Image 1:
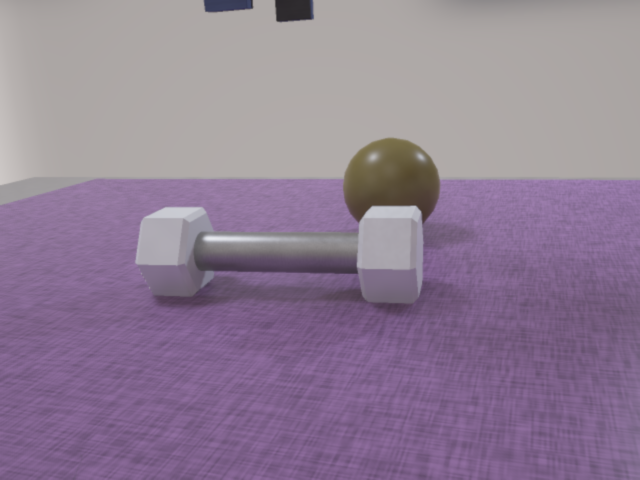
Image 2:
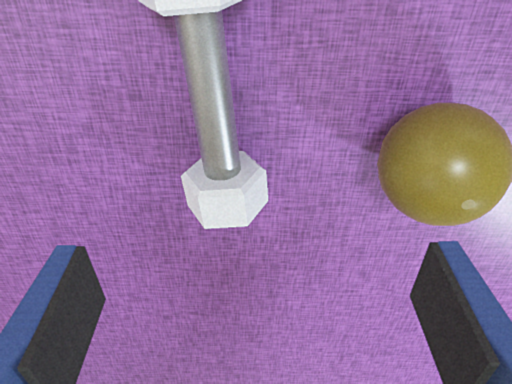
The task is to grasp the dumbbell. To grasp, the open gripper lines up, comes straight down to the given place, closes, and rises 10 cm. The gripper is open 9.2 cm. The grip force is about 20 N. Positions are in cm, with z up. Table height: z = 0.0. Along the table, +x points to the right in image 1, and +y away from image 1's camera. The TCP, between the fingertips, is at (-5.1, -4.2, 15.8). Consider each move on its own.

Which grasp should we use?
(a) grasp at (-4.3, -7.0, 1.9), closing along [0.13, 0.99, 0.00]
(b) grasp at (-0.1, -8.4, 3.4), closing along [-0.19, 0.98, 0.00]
(a)
